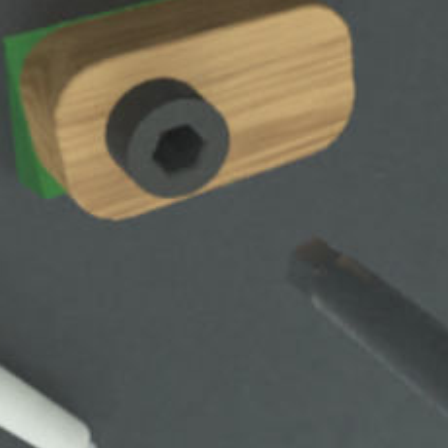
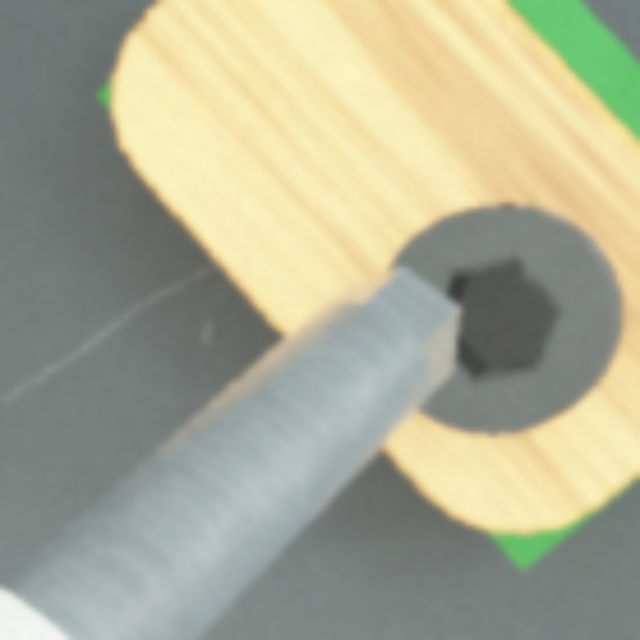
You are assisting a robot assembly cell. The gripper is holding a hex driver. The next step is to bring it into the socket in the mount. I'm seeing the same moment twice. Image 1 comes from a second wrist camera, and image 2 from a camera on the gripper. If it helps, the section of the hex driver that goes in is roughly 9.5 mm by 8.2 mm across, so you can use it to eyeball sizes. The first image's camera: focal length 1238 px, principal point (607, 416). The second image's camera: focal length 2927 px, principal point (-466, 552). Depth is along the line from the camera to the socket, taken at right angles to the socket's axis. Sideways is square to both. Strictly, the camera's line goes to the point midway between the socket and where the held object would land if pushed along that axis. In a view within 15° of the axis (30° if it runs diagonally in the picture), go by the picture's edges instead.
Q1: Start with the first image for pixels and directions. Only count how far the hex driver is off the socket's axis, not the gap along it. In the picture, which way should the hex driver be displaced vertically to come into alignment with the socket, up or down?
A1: Down

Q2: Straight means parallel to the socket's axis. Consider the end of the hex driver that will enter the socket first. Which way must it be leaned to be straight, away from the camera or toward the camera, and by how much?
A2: Toward the camera, 15°

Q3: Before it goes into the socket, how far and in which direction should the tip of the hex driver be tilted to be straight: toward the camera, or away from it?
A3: 15° toward the camera

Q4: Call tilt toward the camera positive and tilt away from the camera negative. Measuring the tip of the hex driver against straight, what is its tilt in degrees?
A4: -15°

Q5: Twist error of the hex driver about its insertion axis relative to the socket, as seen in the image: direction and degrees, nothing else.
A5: counterclockwise 10°

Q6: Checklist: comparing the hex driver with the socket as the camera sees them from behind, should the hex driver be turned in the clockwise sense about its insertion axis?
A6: Yes

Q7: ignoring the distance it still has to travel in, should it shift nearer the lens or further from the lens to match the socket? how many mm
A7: nearer the lens, 0.8 mm

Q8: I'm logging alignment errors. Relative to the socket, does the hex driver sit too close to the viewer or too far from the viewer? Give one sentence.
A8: It sits too far from the viewer.

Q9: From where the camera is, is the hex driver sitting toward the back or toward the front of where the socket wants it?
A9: back

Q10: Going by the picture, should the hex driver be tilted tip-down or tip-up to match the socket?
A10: tip-up

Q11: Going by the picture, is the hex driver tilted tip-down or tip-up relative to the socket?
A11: tip-down
